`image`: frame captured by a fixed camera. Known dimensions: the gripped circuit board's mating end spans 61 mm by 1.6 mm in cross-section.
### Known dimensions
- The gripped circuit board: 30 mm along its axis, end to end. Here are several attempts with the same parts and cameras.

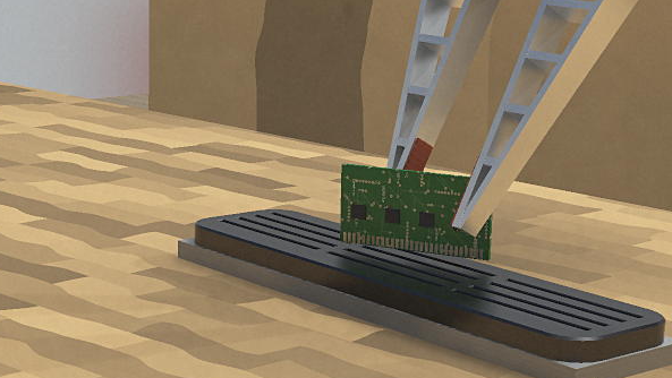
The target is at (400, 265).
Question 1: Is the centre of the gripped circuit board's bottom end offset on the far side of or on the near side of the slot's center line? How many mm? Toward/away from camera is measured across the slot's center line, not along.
12 mm to the far side

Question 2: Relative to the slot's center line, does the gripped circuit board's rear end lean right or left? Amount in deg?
1° left

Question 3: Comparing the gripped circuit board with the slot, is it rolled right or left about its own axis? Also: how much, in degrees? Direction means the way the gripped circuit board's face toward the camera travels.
23° right
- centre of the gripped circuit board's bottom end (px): (413, 250)
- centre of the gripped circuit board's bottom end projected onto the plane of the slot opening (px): (413, 257)

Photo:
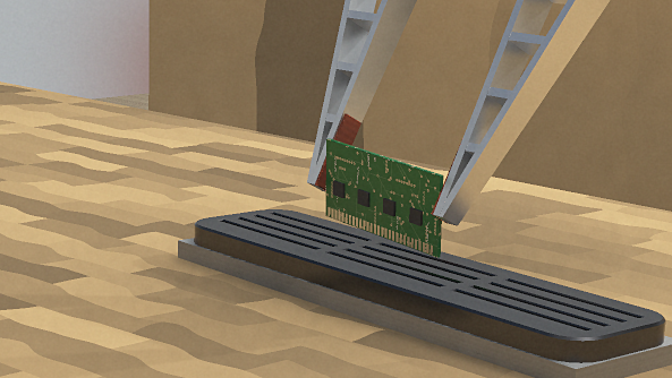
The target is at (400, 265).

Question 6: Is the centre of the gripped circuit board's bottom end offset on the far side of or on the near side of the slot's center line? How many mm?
1 mm to the near side

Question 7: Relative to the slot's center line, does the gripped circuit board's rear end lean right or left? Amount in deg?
1° left

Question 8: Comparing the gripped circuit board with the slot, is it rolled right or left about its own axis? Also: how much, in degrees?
0°
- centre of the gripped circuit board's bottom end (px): (381, 235)
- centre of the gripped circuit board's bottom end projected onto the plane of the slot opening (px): (379, 264)

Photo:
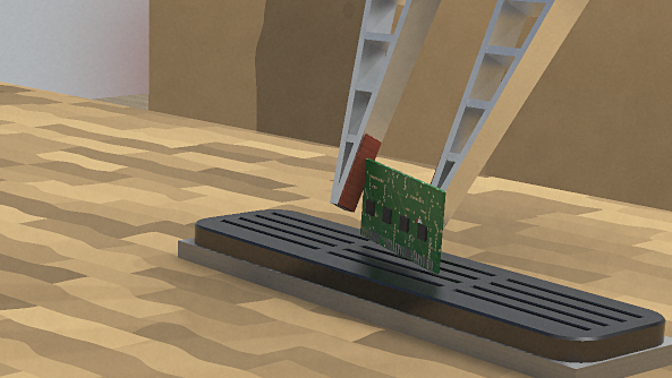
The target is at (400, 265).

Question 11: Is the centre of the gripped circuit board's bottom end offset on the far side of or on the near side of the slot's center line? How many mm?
8 mm to the far side

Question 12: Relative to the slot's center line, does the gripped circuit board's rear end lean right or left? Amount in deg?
2° right

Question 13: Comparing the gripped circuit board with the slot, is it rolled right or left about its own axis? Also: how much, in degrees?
15° left
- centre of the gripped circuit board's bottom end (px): (398, 253)
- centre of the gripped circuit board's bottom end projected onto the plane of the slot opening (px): (397, 259)

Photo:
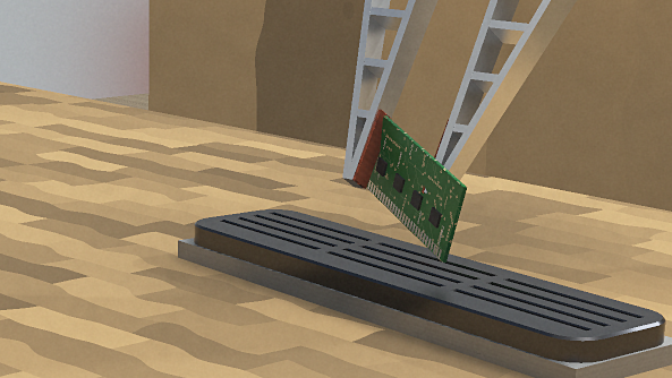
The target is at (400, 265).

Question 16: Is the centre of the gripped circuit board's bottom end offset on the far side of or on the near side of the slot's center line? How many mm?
9 mm to the far side

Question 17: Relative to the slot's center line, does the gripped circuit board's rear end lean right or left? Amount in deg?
11° right

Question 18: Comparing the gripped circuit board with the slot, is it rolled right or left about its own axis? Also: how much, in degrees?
13° left
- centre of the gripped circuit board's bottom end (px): (404, 223)
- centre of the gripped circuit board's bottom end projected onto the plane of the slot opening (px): (403, 259)

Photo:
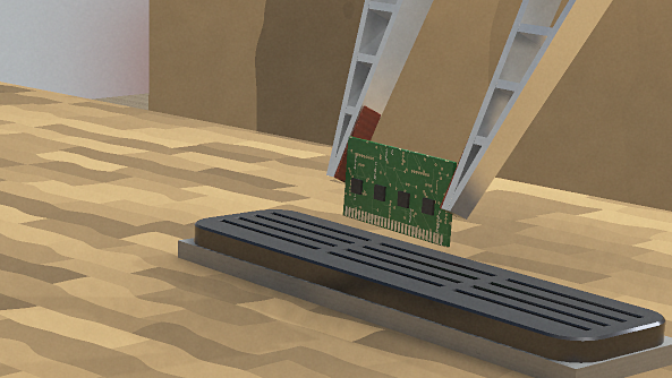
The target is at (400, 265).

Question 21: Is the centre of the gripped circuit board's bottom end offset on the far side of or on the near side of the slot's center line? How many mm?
3 mm to the near side

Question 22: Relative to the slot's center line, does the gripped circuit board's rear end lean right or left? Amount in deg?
2° right

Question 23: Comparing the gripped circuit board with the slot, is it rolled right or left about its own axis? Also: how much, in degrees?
4° left
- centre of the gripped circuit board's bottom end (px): (394, 230)
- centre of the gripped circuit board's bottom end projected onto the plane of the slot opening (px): (392, 266)

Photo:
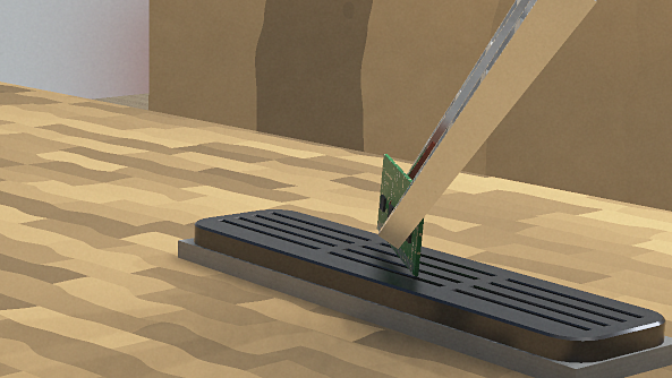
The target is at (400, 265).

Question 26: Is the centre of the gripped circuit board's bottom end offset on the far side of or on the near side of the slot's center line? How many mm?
9 mm to the far side

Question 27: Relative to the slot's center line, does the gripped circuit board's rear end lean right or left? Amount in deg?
3° right

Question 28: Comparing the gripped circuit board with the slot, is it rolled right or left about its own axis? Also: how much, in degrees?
29° left
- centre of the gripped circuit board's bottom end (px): (396, 252)
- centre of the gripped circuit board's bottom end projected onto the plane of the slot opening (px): (396, 259)

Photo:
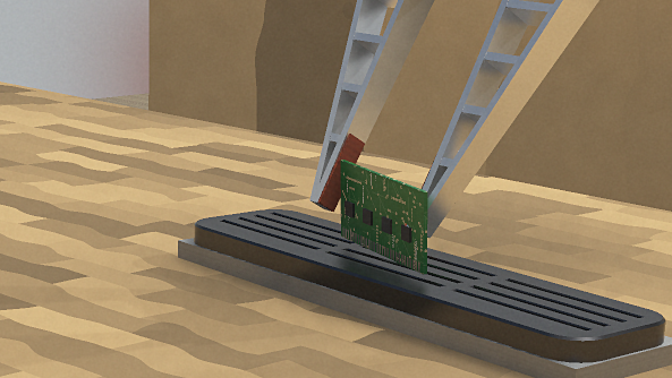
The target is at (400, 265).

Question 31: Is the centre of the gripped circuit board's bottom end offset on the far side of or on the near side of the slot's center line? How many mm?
4 mm to the far side

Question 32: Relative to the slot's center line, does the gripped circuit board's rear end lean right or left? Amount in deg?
2° left

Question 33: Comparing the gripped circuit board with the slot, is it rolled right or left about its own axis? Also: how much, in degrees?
12° left
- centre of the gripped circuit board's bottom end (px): (382, 254)
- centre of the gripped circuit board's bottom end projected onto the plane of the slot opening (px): (382, 261)

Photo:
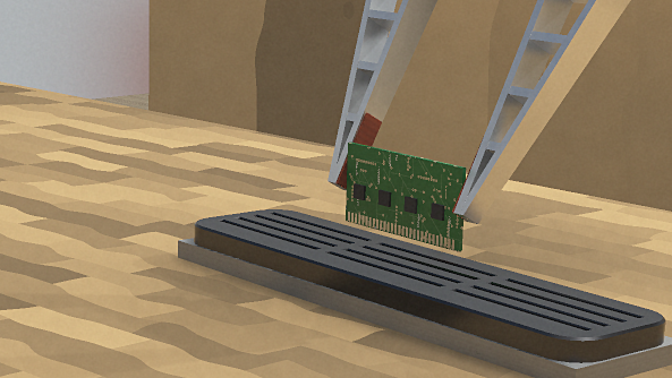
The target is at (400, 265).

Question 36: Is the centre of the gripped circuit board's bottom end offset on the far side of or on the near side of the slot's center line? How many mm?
0 mm

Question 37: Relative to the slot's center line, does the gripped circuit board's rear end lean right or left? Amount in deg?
0°

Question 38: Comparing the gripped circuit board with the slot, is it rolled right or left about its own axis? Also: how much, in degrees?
0°
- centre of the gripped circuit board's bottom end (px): (401, 235)
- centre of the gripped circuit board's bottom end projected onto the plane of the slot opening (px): (400, 265)
